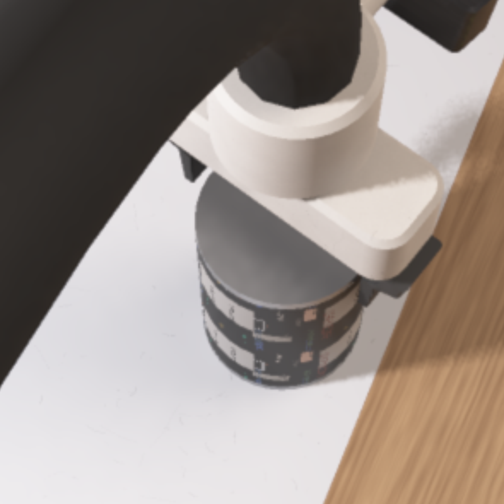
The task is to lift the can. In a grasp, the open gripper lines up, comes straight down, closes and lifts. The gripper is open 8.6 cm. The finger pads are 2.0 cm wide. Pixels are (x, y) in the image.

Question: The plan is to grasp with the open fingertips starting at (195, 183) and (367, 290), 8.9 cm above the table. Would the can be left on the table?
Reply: No.
